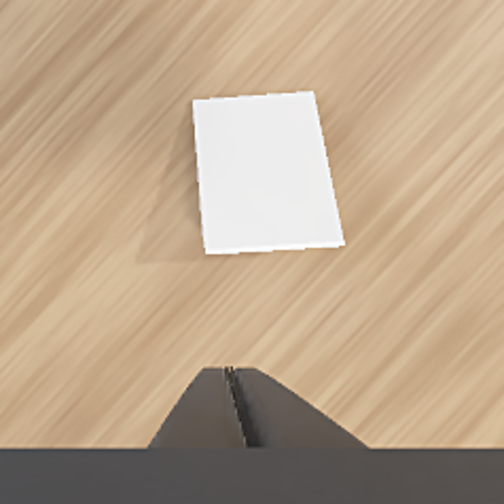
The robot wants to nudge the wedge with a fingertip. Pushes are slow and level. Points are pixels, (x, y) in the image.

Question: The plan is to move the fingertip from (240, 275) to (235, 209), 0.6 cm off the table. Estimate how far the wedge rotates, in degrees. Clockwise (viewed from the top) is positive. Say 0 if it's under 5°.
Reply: 8
